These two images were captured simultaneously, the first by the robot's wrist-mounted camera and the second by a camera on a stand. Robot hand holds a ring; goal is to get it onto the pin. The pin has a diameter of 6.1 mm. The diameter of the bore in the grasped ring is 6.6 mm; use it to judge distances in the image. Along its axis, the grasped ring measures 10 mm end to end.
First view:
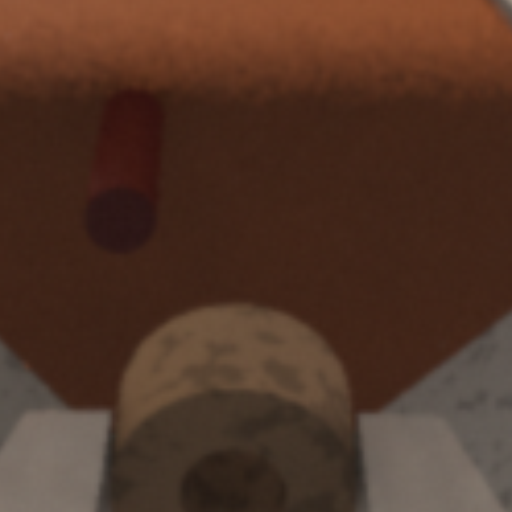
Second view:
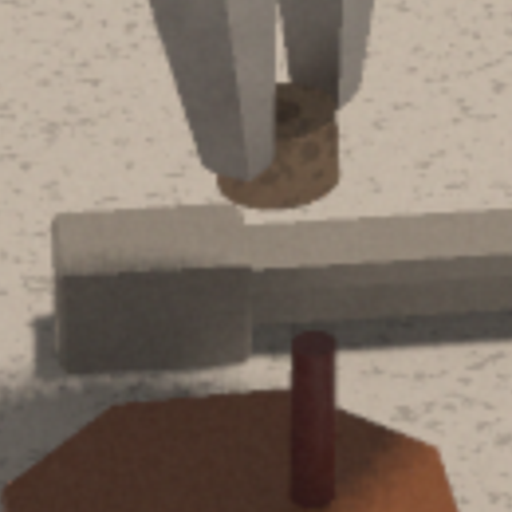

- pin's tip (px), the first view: [120, 220]
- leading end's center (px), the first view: [234, 401]
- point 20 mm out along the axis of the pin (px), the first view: [106, 336]
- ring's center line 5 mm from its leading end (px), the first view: [234, 447]
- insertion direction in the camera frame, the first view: [-0.03, -0.24, 0.97]
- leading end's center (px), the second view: [278, 181]
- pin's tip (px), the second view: [313, 343]
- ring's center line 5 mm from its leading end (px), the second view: [276, 145]
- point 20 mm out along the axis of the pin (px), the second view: [315, 211]
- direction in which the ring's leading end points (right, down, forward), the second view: [0.10, 0.79, 0.60]
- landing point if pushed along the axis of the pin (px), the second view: [277, 377]
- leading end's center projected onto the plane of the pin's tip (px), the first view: [229, 219]
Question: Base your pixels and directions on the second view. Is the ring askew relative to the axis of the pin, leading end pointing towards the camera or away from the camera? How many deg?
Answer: towards, 3°
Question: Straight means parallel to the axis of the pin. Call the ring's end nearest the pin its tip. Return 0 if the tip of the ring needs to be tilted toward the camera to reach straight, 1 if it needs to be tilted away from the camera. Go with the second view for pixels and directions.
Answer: 1
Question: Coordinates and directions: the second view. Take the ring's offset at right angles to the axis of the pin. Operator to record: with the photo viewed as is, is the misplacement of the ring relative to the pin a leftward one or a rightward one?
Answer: Leftward
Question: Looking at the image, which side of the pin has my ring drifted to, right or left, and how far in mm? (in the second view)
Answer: Left, 5 mm
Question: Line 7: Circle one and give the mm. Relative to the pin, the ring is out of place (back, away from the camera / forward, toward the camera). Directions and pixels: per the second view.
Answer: Forward, toward the camera, 8 mm
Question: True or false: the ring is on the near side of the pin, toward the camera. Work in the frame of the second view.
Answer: True
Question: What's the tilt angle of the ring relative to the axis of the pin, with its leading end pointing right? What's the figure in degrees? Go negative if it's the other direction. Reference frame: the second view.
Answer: +3
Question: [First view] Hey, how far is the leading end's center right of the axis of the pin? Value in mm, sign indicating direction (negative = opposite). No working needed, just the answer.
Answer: +9
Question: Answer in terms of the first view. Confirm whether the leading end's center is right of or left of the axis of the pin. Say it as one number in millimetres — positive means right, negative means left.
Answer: +9
